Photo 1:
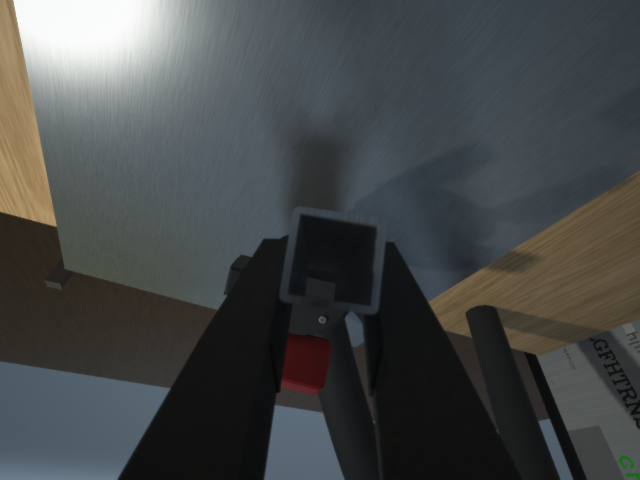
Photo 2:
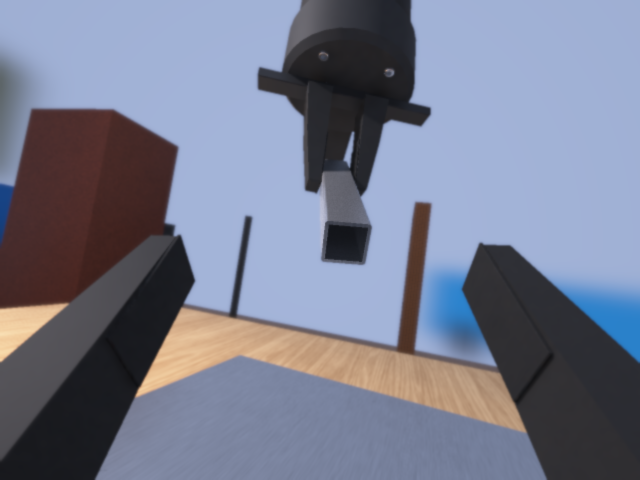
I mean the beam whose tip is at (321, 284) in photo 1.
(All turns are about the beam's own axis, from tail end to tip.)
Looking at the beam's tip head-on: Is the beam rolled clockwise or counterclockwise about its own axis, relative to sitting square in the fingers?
counterclockwise

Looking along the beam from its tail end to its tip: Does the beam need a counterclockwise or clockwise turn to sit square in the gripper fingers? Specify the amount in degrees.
counterclockwise, 6°

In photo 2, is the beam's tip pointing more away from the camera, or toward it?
toward

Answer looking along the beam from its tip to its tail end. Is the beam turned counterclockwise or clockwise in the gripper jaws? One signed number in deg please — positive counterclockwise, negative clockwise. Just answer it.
6
